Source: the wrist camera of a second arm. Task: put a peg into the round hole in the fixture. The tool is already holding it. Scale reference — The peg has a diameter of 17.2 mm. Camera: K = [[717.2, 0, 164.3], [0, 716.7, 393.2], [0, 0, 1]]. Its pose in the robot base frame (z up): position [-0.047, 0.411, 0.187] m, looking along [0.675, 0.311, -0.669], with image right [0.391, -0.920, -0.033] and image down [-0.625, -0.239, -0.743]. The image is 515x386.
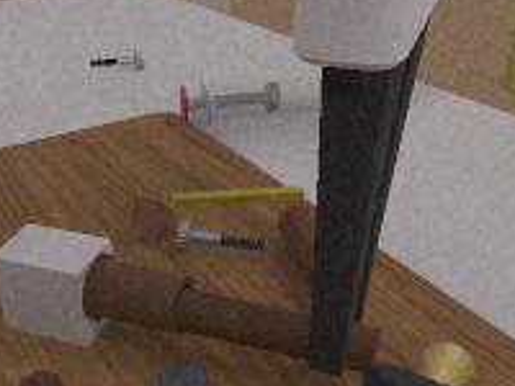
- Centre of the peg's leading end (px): [183, 309]
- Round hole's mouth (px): [183, 305]
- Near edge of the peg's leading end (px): [176, 308]
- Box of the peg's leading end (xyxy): [174, 288, 190, 330]
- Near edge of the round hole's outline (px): [176, 303]
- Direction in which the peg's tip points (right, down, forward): [-0.92, -0.24, 0.31]
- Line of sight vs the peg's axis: 72°
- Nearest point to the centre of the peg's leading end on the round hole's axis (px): [184, 305]
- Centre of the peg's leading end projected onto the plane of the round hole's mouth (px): [182, 309]
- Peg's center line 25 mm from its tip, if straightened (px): [242, 322]

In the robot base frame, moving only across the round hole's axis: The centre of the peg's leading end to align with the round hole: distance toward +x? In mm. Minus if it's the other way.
1

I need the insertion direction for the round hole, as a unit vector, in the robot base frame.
[0.00, 1.00, 0.00]

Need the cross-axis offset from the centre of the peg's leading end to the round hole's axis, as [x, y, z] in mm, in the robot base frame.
[1.3, 0.0, 1.2]

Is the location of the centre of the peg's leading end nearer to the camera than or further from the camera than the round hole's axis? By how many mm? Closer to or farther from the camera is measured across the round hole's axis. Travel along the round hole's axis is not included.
Hard to tell from this view: probably between 10 mm nearer and 5 mm further. I'd look again from closer, or from another side.
